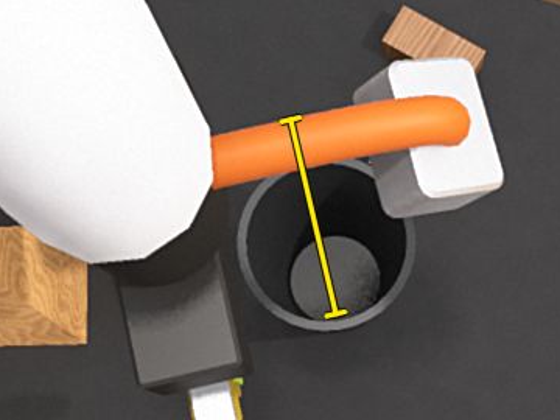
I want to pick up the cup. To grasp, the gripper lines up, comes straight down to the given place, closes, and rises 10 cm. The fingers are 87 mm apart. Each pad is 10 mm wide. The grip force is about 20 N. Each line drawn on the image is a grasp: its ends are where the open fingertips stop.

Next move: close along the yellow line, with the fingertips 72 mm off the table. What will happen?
A finger hits the cup on the way in.
